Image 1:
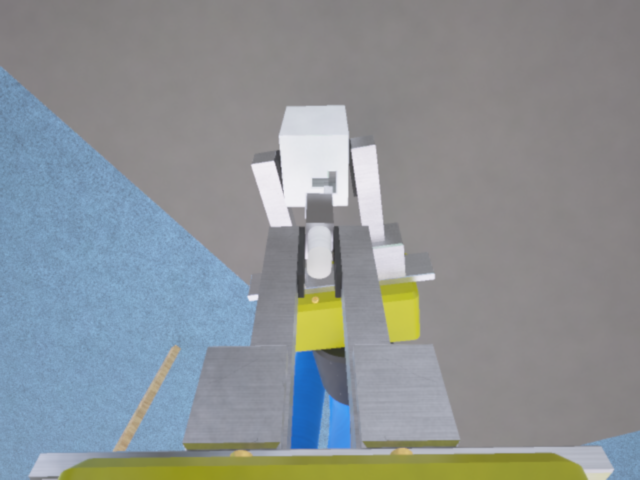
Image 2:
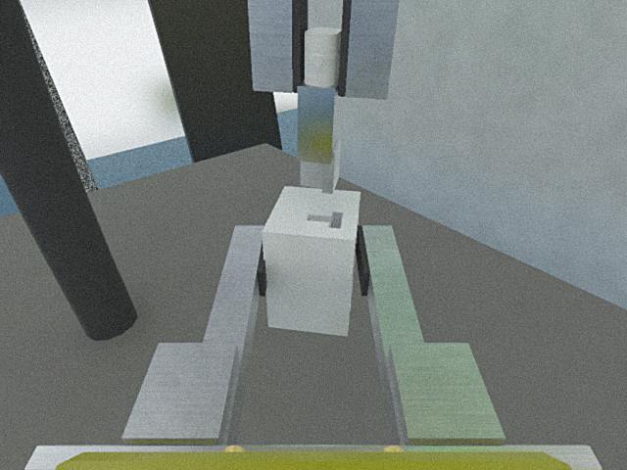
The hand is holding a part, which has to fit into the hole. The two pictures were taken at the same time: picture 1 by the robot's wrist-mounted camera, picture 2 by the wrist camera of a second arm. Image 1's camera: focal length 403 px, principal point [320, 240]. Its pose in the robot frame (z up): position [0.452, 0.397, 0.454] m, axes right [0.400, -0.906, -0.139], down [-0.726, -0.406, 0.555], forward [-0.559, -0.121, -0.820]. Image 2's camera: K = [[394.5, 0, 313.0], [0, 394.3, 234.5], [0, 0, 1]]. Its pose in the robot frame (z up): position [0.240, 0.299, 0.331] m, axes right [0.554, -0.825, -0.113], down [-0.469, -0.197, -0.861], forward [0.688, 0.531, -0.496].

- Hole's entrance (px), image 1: [324, 183]
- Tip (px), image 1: [318, 196]
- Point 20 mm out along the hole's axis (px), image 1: [323, 201]
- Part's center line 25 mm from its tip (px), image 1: [318, 224]
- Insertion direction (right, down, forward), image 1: [0.01, -0.57, 0.82]
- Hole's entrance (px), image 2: [324, 217]
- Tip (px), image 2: [318, 184]
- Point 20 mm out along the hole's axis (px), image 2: [326, 170]
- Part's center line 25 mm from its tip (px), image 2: [320, 119]
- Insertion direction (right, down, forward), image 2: [-0.01, 0.85, 0.53]
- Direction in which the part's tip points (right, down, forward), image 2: [-0.02, 0.83, 0.56]
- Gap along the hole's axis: 14.4 mm
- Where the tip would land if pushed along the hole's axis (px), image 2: [317, 217]
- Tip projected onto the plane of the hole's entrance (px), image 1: [318, 184]

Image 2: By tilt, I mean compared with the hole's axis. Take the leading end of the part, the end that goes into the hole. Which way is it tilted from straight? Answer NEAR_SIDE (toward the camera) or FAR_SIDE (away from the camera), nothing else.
FAR_SIDE

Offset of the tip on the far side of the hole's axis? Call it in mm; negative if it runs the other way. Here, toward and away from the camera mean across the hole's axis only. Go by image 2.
-0.2

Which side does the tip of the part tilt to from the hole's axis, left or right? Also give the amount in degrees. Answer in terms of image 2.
1 deg left

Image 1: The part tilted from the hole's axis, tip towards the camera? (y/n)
Yes

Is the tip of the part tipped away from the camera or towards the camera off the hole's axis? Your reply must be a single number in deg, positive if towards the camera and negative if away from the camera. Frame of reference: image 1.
2
